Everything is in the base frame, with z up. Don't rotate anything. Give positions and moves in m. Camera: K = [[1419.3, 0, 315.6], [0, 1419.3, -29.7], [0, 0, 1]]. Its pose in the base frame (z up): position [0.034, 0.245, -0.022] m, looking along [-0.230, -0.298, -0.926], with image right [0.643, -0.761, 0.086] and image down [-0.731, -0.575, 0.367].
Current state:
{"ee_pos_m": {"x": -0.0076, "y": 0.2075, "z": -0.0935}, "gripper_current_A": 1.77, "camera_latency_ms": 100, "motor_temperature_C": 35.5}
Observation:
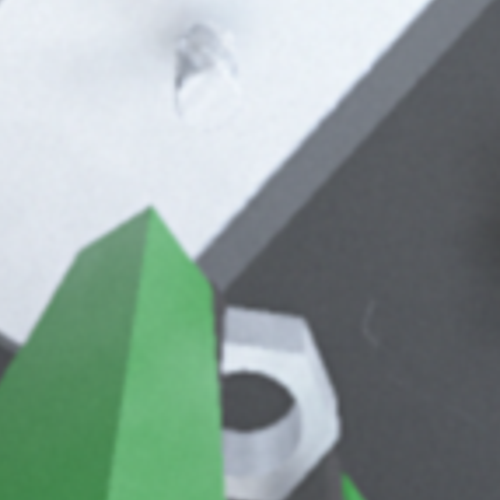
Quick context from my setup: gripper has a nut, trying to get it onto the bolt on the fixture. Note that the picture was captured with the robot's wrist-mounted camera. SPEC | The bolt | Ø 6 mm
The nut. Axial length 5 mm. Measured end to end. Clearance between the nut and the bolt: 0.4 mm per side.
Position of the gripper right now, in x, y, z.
{"x": -0.0076, "y": 0.2075, "z": -0.0935}
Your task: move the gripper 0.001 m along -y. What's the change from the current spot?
{"x": 0.0000, "y": -0.0010, "z": 0.0000}
